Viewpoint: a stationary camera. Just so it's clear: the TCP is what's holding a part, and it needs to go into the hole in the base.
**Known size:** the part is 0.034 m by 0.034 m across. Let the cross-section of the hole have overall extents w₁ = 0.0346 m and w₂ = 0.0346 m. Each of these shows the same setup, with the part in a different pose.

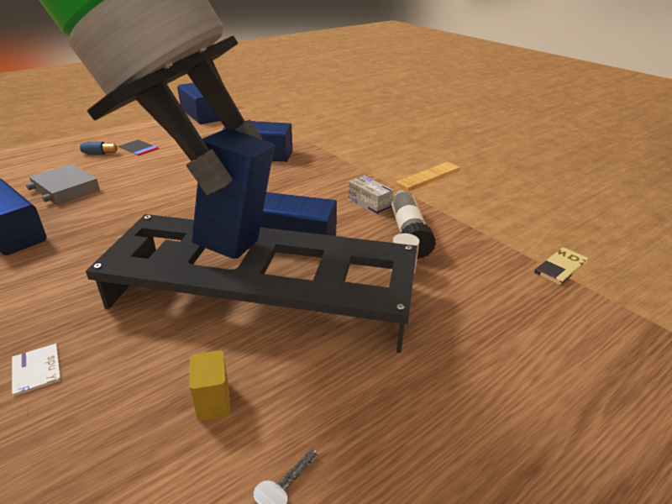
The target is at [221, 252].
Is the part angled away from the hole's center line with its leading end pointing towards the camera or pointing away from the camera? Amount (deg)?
0 deg
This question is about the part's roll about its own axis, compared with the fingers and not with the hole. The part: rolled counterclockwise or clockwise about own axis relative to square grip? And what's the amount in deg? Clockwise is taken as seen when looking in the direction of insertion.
1 deg clockwise
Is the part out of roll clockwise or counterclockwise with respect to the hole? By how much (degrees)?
8 deg clockwise
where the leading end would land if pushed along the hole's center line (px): [227, 252]

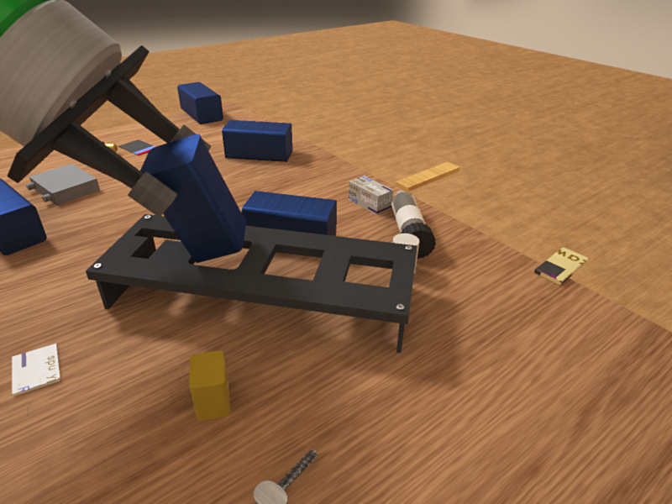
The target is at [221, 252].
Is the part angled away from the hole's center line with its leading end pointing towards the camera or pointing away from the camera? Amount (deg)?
3 deg away
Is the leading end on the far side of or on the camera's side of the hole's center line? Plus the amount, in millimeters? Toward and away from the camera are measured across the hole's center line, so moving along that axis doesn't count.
2 mm to the far side
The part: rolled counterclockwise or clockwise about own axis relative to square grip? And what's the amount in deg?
16 deg counterclockwise
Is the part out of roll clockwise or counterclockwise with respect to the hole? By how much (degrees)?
13 deg counterclockwise
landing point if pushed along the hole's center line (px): [222, 250]

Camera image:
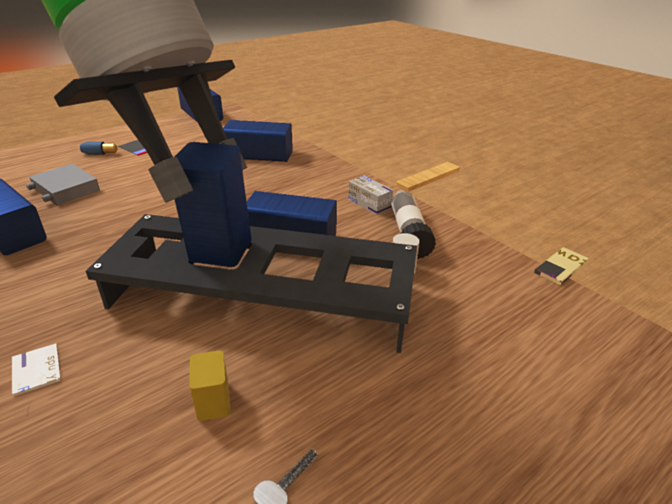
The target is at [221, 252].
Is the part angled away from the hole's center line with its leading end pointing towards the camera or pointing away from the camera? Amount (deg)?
3 deg away
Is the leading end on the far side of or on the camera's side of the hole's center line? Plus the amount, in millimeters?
0 mm
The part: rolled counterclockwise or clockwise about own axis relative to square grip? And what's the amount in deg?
16 deg counterclockwise
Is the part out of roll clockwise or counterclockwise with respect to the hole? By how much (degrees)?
0 deg
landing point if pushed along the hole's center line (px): [221, 252]

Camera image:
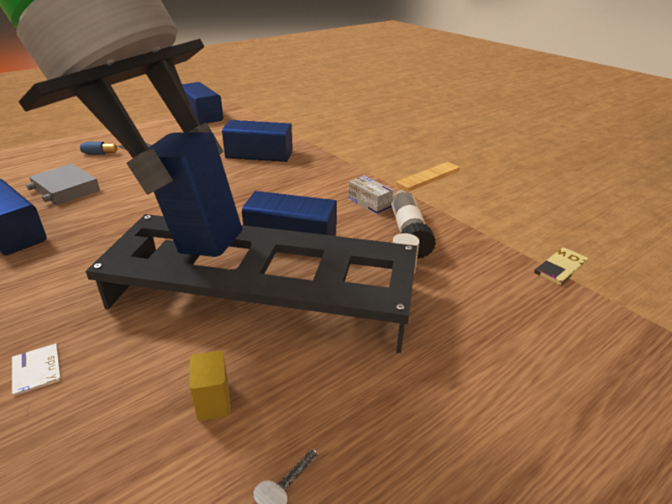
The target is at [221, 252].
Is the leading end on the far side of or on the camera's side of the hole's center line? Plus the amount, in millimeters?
3 mm to the far side
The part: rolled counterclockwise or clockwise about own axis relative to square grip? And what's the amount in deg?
6 deg counterclockwise
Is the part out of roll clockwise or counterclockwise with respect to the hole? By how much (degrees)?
9 deg clockwise
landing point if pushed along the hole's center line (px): [212, 251]

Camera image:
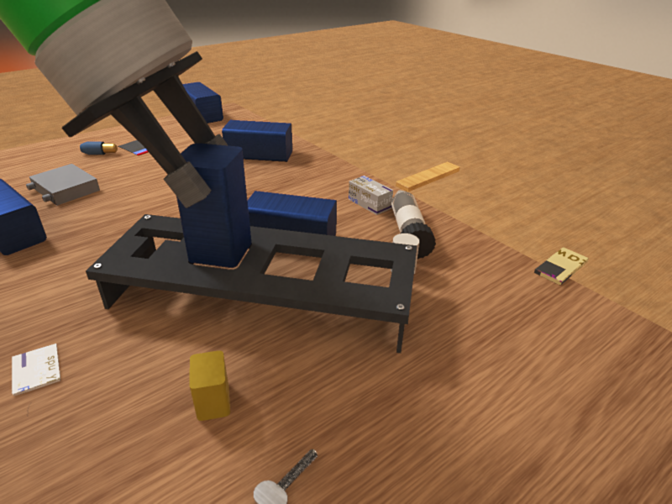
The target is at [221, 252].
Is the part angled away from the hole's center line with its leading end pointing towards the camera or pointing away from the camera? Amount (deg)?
0 deg
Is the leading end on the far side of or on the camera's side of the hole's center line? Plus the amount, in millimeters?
0 mm
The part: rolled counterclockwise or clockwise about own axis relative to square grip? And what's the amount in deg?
0 deg
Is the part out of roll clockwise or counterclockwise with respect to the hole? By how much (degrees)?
0 deg
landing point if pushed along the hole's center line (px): [221, 252]

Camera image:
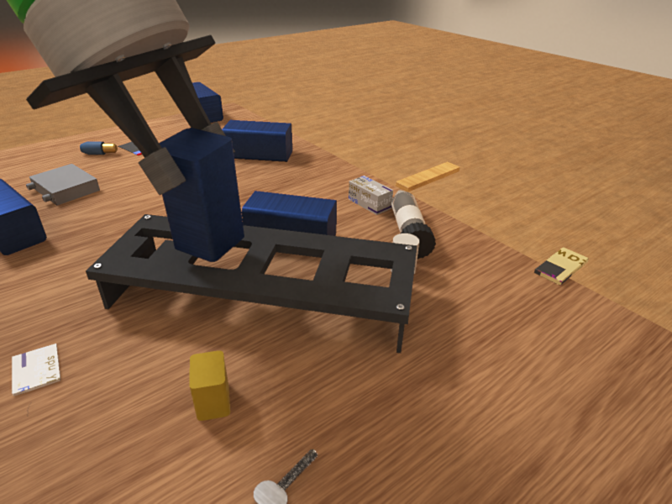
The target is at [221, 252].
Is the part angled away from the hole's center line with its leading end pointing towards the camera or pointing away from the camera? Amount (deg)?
3 deg away
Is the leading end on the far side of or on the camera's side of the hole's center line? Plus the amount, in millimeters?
5 mm to the camera's side
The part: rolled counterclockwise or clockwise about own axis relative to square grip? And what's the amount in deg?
1 deg clockwise
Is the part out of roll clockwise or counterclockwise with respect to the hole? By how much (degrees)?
16 deg clockwise
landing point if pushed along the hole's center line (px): [212, 257]

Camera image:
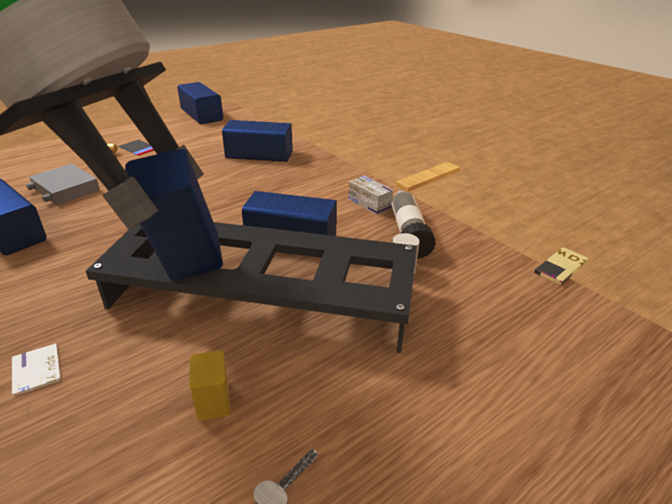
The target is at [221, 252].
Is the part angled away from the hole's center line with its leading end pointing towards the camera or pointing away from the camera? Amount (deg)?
14 deg away
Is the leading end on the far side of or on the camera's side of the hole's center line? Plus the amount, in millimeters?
10 mm to the camera's side
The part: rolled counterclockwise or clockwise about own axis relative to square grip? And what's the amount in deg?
26 deg counterclockwise
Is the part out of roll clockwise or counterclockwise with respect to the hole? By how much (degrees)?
27 deg counterclockwise
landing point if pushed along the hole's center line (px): [196, 264]

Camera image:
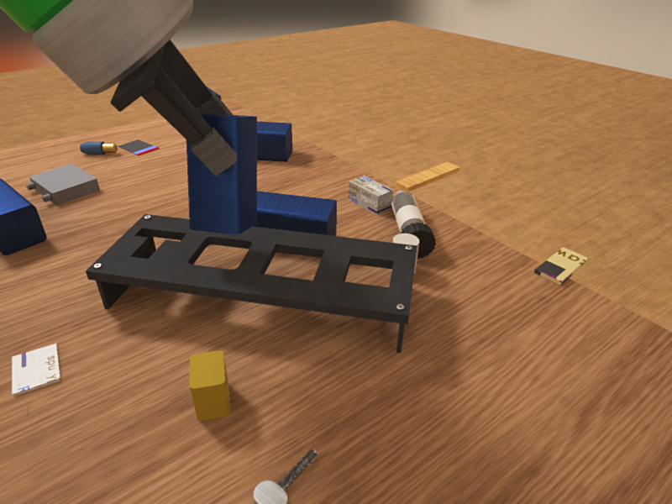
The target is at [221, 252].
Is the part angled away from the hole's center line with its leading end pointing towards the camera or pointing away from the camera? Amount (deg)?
16 deg towards
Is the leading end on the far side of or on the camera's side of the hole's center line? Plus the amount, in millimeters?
4 mm to the camera's side
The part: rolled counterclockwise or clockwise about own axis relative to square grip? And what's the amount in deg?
24 deg clockwise
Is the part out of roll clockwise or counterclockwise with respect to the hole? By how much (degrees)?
1 deg clockwise
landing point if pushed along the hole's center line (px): [228, 254]
